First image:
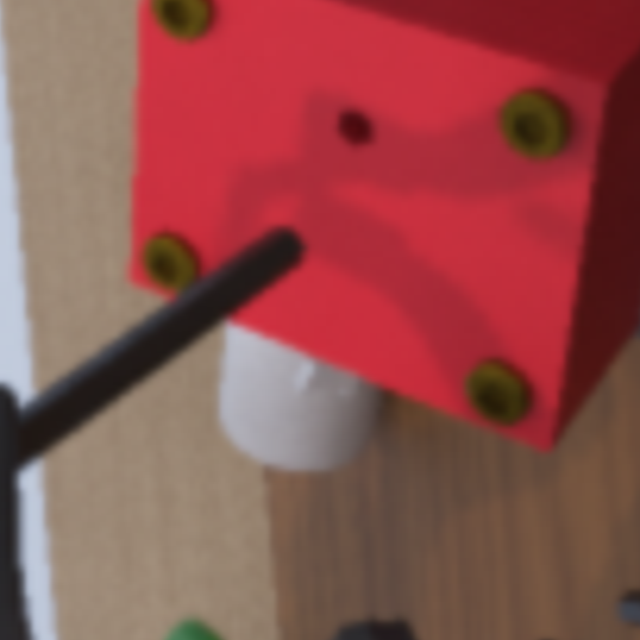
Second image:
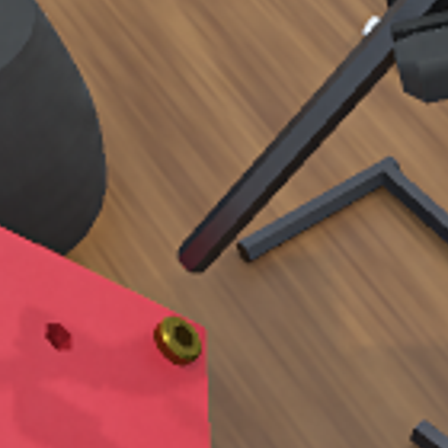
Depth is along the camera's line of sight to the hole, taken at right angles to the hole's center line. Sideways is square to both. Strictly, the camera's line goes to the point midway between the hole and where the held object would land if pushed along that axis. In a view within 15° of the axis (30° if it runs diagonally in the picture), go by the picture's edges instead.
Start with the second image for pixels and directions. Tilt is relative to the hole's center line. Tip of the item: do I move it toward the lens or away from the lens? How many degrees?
Toward the lens, 4°

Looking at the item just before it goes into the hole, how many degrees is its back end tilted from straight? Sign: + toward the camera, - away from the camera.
+4°

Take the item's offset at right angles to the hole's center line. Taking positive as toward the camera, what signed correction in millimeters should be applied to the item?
+2.2 mm

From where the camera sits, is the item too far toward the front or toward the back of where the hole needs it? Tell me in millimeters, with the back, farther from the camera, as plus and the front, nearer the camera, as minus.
+2.2 mm

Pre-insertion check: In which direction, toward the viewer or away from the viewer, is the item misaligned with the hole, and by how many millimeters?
Away from the viewer, 2.2 mm

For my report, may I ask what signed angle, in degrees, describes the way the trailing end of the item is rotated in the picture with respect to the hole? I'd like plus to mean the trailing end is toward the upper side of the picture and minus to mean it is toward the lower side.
+6°

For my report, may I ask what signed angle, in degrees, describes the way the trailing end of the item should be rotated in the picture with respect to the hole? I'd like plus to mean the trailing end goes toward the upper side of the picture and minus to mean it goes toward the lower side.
-6°

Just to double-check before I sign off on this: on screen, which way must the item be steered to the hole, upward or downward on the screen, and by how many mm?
Upward, 3.2 mm
